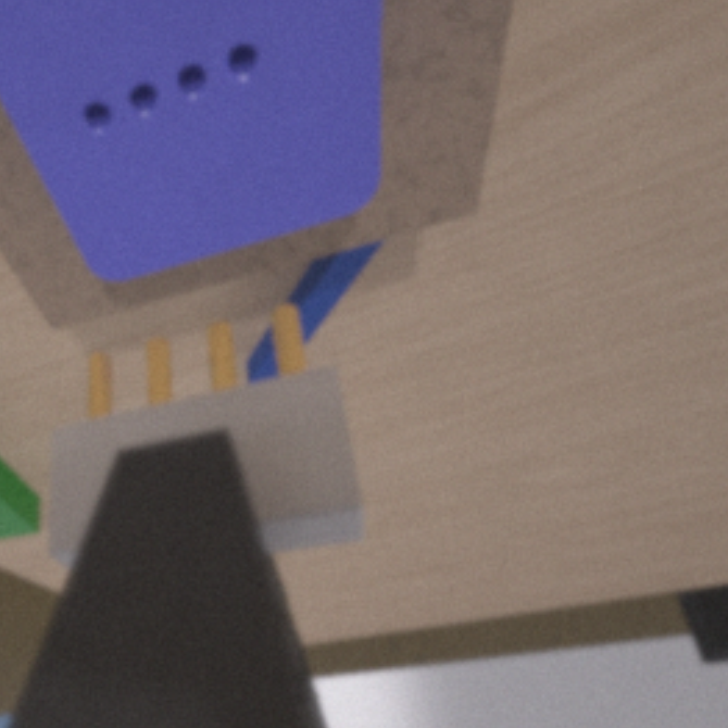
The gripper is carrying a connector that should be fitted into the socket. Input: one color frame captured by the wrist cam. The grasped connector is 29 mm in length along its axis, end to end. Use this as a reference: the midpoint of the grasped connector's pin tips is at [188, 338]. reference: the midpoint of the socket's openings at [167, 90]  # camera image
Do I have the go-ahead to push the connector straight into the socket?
Yes. It's lined up and straight, so push it straight in.
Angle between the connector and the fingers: 0°
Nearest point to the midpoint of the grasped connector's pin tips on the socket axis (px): [184, 338]
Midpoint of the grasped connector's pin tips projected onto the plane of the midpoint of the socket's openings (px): [170, 90]
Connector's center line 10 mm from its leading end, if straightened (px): [192, 403]
